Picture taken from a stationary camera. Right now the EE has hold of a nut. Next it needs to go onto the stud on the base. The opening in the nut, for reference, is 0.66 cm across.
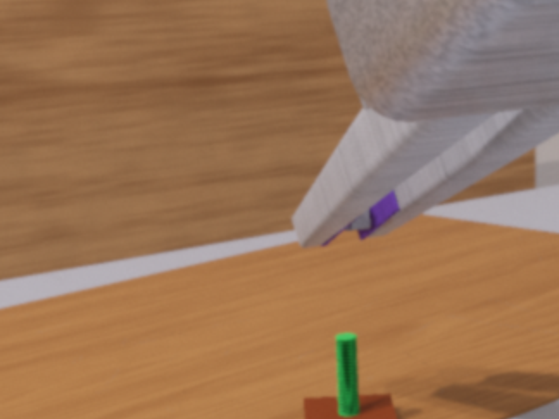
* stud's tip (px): [346, 335]
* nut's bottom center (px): [351, 227]
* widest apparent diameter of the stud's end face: 22 px
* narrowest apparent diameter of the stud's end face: 6 px
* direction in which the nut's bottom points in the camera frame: [0.06, 0.96, 0.28]
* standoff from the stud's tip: 28.8 mm
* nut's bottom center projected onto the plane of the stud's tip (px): [354, 333]

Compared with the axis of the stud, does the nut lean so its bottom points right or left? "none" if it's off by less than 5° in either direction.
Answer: none

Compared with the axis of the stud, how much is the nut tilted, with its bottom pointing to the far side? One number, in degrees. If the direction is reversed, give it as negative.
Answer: -1
